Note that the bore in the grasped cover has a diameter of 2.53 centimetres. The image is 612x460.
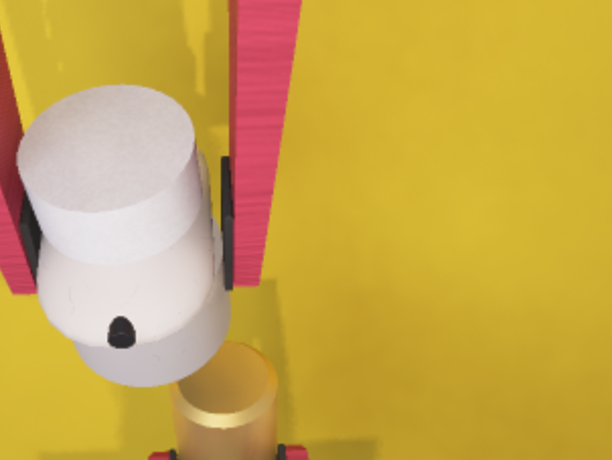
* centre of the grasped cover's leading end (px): (150, 315)
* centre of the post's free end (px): (222, 376)
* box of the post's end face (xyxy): [177, 341, 268, 414]
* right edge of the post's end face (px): (267, 371)
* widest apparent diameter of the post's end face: 91 px
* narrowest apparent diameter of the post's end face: 72 px
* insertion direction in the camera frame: [0.06, 0.75, 0.66]
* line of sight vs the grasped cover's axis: 34 degrees
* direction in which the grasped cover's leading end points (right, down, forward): [0.10, 0.64, 0.77]
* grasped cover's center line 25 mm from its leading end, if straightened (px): (138, 228)
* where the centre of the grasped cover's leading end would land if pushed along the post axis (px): (156, 354)
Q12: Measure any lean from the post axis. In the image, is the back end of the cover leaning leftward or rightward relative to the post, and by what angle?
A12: Leftward, 3°
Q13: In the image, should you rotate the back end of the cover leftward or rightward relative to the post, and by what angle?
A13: Rightward, 3°
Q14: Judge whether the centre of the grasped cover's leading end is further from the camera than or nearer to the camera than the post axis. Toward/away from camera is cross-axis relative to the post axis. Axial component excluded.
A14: further
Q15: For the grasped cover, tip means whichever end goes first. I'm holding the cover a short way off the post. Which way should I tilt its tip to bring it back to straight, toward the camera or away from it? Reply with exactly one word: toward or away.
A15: toward
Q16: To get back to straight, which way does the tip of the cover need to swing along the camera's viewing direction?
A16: Toward the camera
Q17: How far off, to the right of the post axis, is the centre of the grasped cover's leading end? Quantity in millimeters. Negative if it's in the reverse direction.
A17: -14.3
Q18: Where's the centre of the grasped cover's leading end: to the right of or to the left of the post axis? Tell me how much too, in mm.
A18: 14.3 mm left
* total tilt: 10 degrees
